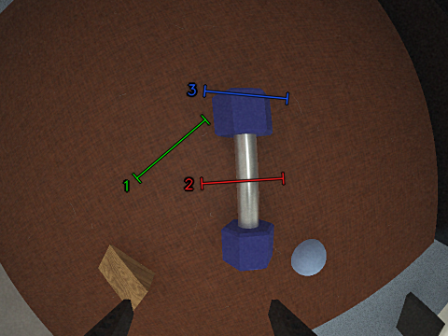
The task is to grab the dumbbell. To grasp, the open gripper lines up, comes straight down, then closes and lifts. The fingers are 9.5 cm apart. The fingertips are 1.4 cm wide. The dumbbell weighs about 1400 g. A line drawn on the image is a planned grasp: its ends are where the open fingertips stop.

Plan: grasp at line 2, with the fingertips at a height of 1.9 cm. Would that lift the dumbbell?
Yes
